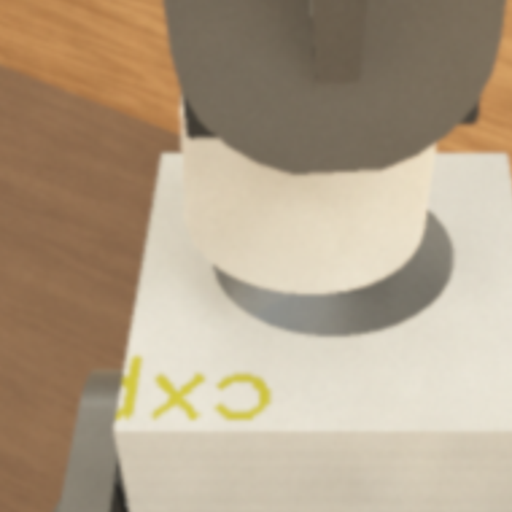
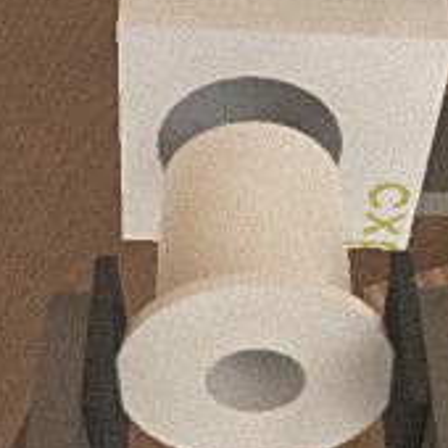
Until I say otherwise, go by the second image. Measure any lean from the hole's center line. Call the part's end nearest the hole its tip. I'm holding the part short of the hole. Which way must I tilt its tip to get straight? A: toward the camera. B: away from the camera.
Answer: A
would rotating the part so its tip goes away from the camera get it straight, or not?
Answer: no
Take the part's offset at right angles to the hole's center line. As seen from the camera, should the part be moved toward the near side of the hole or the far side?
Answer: near
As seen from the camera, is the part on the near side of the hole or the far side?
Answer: far
